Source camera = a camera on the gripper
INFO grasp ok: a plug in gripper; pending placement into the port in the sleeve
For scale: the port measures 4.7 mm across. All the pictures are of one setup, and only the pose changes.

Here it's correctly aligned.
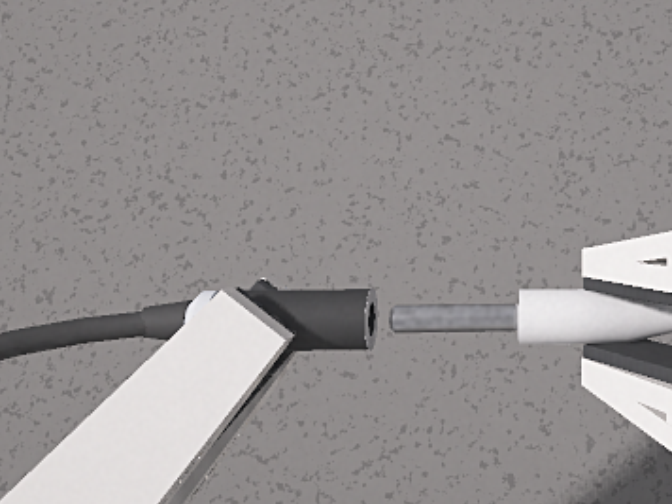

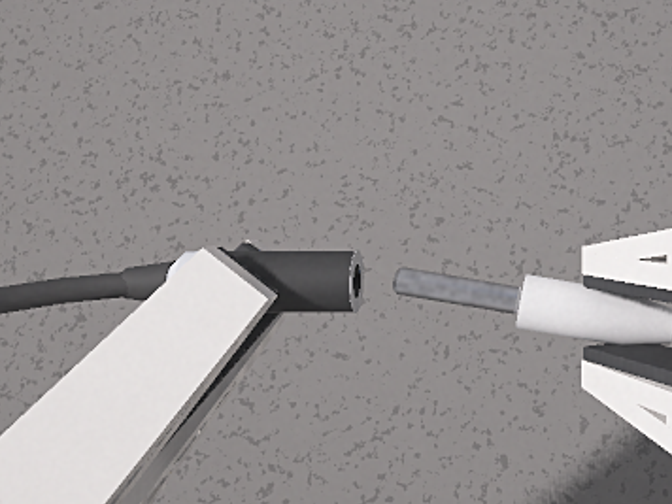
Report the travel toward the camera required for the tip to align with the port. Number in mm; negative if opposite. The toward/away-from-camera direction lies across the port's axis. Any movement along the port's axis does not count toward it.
1.7
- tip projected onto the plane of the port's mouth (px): [359, 280]
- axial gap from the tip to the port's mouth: 4.9 mm
